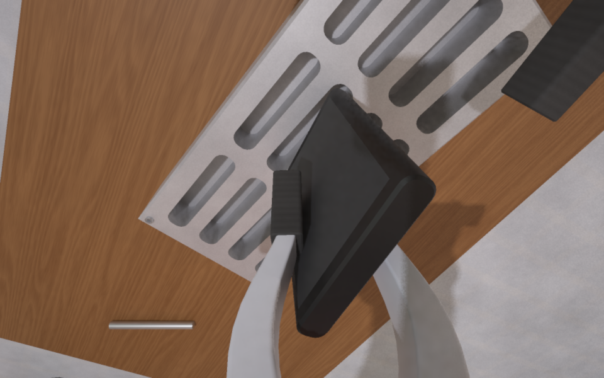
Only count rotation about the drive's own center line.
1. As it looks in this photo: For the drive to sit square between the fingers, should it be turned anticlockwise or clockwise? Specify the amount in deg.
Anticlockwise, 29 degrees
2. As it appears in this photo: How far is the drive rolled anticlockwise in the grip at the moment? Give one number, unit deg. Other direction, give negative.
-29
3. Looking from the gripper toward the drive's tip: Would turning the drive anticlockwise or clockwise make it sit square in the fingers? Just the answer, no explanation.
Anticlockwise
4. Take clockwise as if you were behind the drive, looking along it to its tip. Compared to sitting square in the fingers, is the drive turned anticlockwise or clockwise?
Clockwise
